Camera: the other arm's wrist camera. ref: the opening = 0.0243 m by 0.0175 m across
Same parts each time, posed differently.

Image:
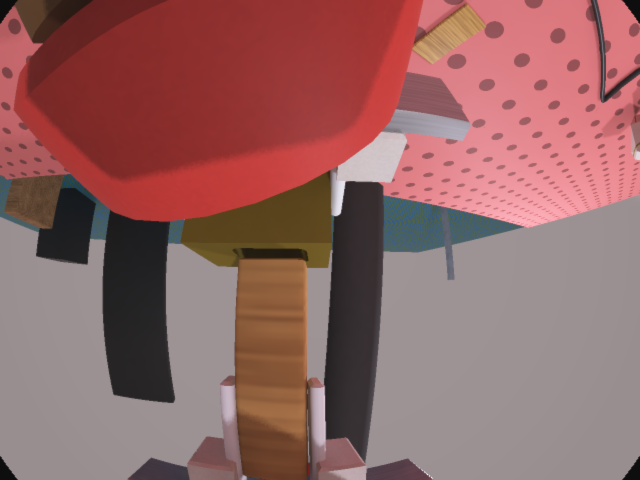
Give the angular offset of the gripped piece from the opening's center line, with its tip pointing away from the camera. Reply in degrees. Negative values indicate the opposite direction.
0
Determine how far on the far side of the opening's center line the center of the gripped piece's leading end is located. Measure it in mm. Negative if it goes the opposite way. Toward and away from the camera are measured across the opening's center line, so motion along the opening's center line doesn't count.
-0.4
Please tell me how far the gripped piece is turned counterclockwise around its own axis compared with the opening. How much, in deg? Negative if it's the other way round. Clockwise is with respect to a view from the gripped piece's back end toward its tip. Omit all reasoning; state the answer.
0
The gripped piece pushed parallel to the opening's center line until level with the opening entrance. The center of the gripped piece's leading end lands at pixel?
(274, 255)
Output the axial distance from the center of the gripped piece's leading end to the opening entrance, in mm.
2.5

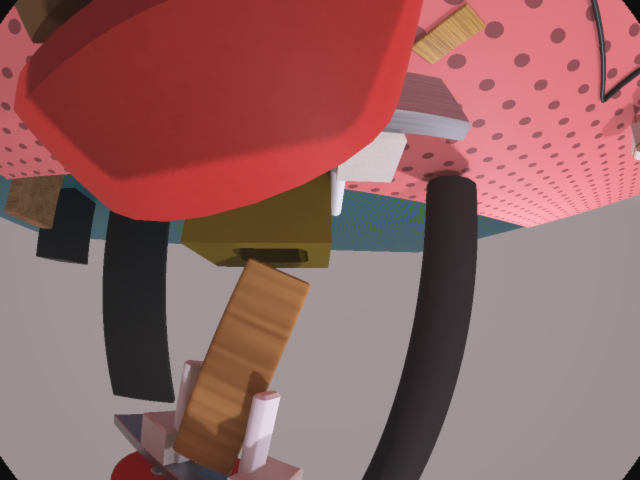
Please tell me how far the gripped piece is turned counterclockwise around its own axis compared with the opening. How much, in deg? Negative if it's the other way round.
-9
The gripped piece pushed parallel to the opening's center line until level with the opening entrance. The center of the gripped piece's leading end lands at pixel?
(280, 256)
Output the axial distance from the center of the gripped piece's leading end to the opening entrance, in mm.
5.9

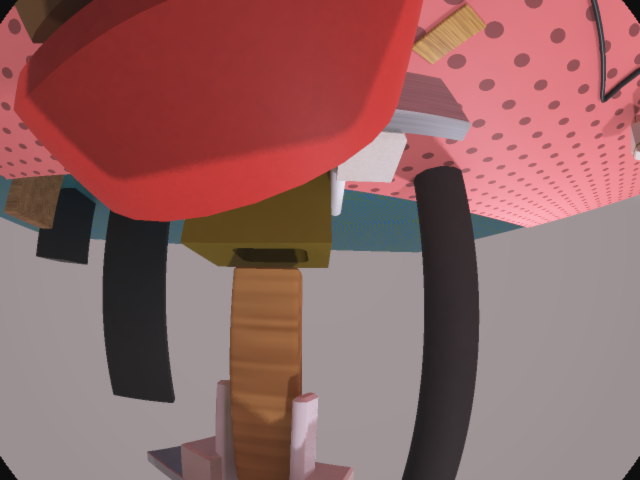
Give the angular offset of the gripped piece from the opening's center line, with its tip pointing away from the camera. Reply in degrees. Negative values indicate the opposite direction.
0
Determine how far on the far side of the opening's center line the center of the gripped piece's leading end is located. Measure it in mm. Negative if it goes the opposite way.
0.2
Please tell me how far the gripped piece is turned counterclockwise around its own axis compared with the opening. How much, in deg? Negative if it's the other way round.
0
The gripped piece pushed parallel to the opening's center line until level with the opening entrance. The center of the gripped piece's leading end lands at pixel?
(270, 256)
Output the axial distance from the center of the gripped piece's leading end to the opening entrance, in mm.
5.3

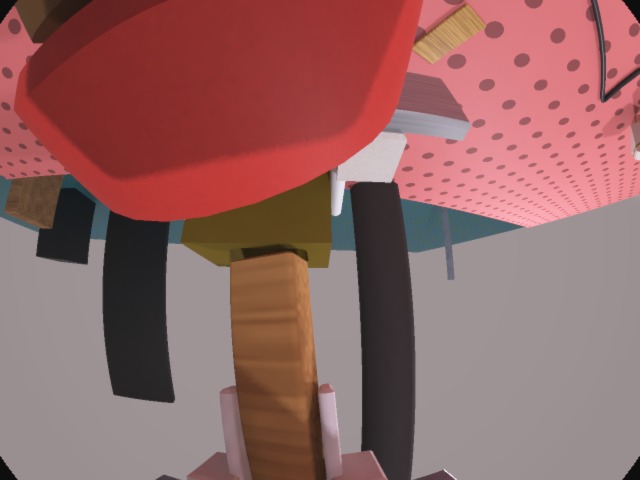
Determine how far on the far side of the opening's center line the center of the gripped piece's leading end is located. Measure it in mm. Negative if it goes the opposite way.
-6.1
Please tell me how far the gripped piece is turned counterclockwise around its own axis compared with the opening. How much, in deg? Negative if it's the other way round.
16
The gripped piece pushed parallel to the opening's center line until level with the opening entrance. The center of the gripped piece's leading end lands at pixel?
(269, 250)
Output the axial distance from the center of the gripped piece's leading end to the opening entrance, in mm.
3.4

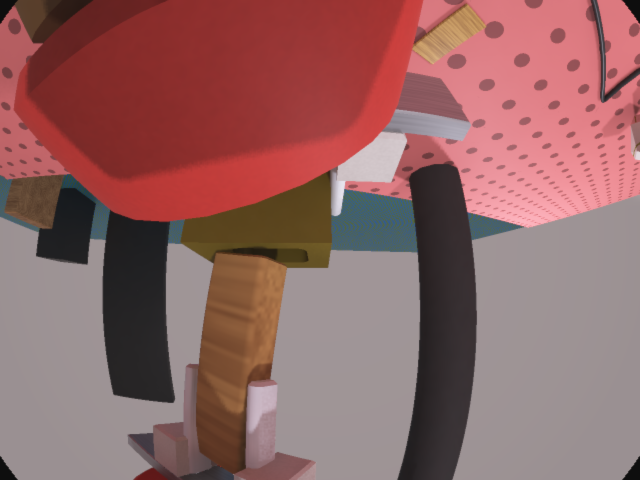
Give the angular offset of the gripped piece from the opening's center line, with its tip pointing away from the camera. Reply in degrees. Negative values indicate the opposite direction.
-6
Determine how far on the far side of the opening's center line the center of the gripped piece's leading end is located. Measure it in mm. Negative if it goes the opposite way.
-2.0
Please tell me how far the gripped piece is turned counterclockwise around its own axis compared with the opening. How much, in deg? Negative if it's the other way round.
22
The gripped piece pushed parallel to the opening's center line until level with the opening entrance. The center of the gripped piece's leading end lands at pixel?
(251, 252)
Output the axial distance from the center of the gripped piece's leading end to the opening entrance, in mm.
1.9

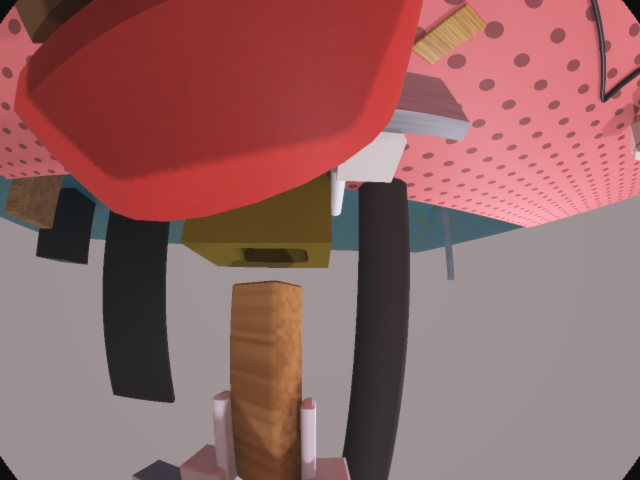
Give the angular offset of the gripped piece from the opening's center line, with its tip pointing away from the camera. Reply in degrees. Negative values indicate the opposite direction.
0
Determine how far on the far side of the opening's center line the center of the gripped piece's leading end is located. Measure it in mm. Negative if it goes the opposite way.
2.3
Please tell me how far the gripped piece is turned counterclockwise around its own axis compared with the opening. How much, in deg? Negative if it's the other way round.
32
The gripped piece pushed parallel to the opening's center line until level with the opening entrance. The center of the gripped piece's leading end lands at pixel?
(268, 257)
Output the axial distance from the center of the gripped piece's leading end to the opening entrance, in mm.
9.6
